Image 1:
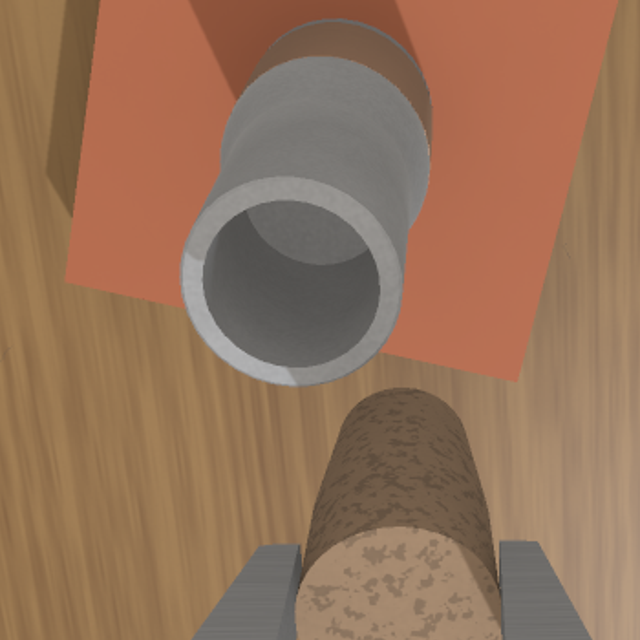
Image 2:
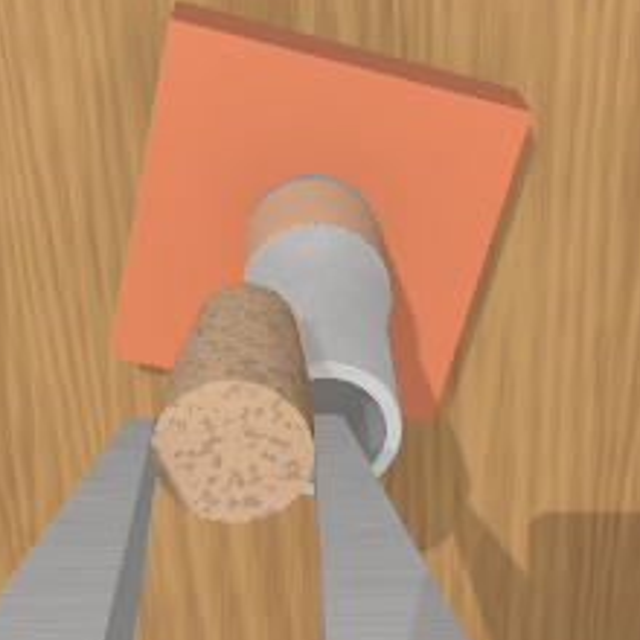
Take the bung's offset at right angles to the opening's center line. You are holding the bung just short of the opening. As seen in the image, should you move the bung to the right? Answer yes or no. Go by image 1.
No

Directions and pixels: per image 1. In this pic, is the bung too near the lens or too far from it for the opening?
Too far

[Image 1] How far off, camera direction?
18.0 mm too far from the camera.

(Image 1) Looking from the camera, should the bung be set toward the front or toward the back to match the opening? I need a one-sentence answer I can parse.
It should be set toward the front.
